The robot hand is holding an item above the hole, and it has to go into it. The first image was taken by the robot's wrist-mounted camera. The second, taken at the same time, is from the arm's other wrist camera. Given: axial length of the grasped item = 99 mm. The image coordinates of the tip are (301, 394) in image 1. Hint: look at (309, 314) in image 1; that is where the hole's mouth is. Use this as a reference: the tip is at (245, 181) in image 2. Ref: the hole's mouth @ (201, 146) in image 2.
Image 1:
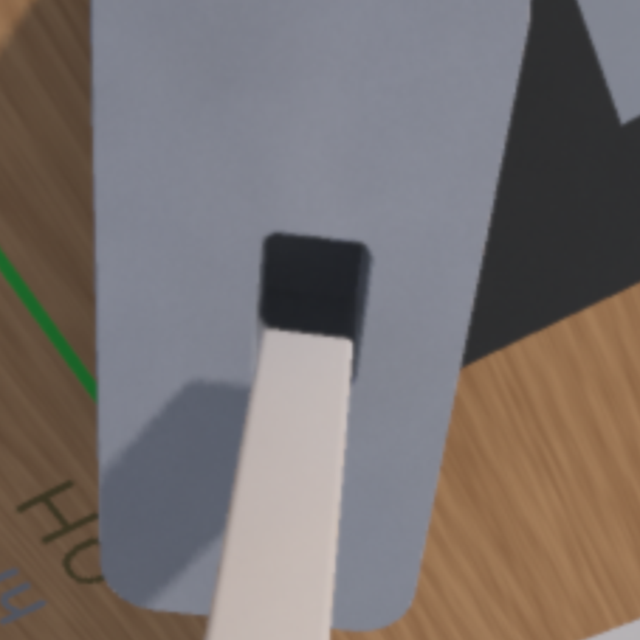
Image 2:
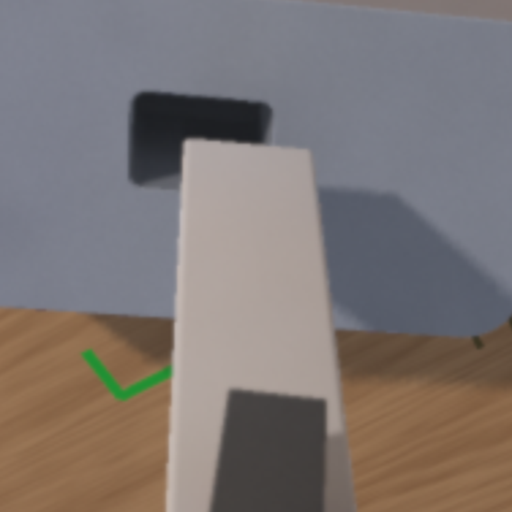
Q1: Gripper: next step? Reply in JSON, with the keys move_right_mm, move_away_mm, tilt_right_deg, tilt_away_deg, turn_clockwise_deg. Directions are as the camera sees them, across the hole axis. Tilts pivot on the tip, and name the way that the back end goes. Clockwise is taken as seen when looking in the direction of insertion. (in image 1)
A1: {"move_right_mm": 0.2, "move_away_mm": -7.0, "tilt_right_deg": 1, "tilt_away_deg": 1, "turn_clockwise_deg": 0}

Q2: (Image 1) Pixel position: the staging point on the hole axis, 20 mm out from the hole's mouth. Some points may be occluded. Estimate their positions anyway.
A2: (304, 378)

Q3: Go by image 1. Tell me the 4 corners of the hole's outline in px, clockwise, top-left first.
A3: (262, 232), (372, 245), (352, 389), (251, 378)

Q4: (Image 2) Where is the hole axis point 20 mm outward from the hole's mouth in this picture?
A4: (202, 200)

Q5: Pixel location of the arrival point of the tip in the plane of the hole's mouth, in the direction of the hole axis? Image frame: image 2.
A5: (243, 150)

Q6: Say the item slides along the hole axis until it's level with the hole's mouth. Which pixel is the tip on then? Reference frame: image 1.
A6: (304, 357)

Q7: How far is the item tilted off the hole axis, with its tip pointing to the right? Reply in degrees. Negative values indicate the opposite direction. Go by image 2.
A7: 1
